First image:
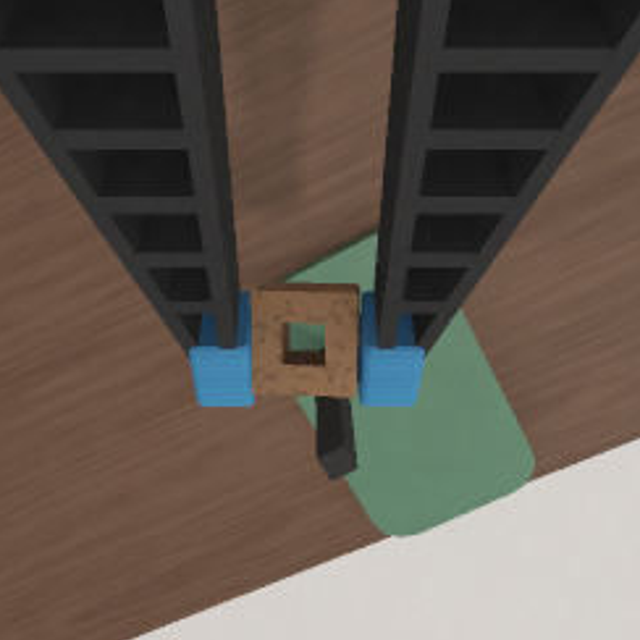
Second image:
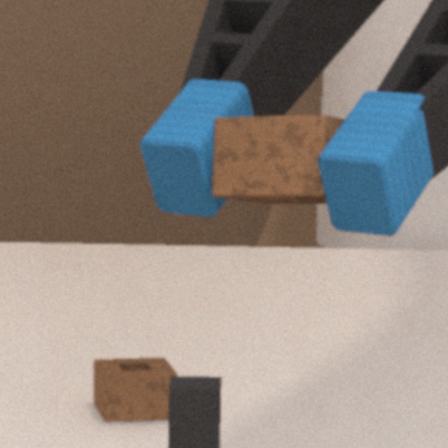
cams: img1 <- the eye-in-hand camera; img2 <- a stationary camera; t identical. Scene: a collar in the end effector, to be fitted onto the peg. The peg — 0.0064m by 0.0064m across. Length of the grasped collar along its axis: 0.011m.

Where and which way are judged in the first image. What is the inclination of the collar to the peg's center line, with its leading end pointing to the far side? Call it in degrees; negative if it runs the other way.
+11
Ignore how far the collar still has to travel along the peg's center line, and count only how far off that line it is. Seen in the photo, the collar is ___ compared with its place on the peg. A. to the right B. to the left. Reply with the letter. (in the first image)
B
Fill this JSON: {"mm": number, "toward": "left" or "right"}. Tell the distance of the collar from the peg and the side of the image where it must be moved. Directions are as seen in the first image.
{"mm": 4, "toward": "right"}
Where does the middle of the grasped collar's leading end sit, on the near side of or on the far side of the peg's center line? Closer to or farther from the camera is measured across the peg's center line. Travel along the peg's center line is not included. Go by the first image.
Near side
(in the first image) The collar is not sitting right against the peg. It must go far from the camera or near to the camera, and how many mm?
Far from the camera, by 37 mm.
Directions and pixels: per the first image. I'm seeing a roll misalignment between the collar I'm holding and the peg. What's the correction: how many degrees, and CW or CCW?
29° CCW
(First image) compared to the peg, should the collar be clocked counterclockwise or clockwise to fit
counterclockwise
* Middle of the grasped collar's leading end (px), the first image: [309, 331]
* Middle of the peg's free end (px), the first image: [337, 463]
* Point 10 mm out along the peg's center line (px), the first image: [339, 490]
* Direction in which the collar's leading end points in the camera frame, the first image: [0.09, -0.22, 0.97]
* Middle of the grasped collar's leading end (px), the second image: [292, 200]
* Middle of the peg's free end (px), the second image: [195, 382]
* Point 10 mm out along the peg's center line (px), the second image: [196, 302]
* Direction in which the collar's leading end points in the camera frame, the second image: [-0.03, 1.00, 0.06]
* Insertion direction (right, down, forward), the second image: [-0.01, 0.96, 0.27]
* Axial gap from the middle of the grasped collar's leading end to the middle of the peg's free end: 17 mm
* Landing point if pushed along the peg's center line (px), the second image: [288, 322]
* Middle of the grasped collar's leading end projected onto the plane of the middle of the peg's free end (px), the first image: [309, 296]
